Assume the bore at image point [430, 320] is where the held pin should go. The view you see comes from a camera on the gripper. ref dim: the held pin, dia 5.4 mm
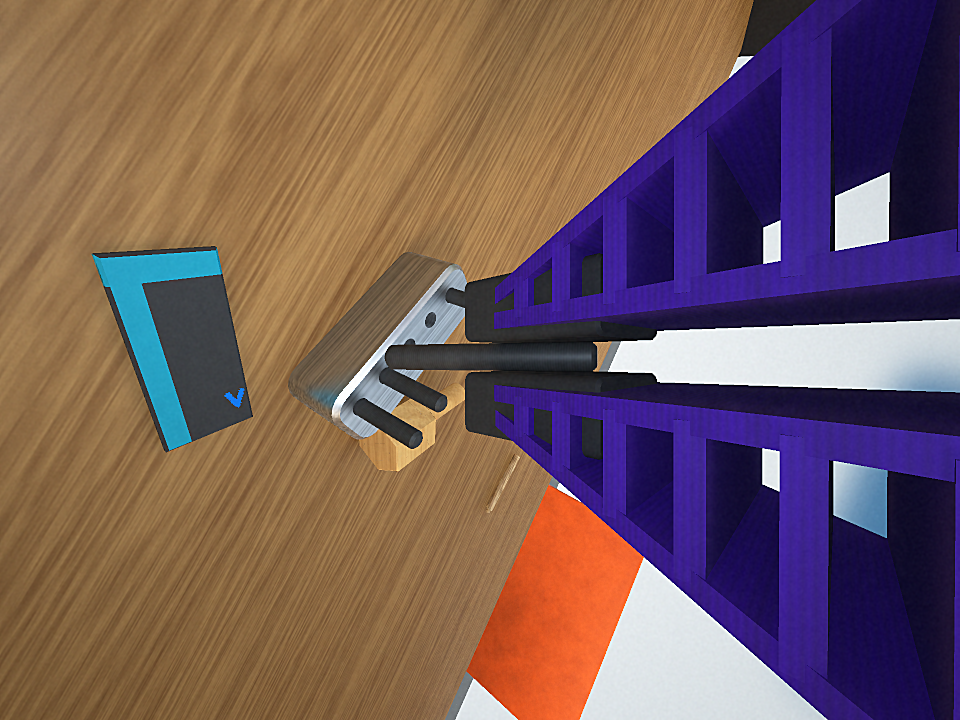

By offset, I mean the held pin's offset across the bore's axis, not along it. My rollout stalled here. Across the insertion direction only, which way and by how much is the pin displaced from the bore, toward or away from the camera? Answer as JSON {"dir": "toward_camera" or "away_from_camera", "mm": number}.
{"dir": "toward_camera", "mm": 37.0}
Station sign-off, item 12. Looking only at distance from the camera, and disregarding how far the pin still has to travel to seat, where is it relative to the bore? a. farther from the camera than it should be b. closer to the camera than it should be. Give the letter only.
b
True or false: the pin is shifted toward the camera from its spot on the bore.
True
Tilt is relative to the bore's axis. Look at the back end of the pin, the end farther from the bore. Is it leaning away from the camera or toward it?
Away
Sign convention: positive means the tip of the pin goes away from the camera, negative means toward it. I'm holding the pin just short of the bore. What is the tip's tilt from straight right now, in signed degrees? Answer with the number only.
-6
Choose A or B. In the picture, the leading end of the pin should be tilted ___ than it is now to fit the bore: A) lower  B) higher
B
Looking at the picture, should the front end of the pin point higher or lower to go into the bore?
higher
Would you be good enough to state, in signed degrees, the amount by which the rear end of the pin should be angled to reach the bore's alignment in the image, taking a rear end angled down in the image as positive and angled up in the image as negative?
+21°
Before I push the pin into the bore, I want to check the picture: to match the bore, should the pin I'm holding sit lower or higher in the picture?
higher
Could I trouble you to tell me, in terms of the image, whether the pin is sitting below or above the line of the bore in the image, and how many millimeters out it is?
Below, 13.3 mm
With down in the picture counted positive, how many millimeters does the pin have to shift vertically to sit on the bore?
-13.3 mm
